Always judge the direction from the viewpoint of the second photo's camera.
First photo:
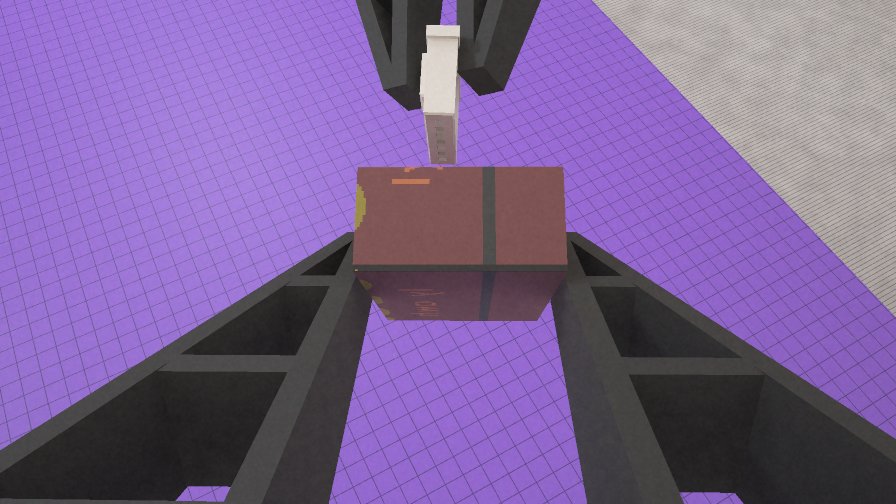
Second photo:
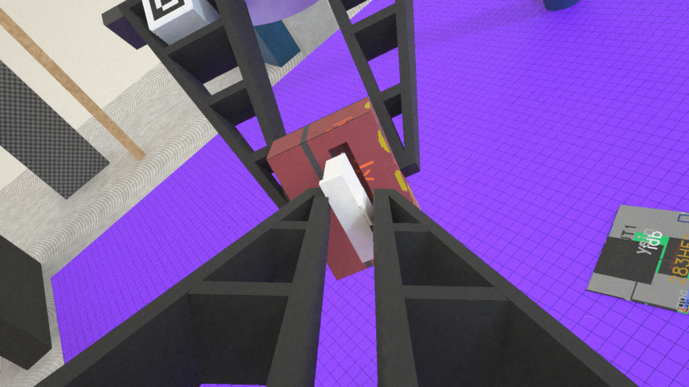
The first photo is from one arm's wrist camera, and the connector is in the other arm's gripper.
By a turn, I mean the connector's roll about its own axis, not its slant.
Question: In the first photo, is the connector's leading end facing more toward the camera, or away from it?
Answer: toward
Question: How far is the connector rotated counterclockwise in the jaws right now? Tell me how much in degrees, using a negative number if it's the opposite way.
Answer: 26
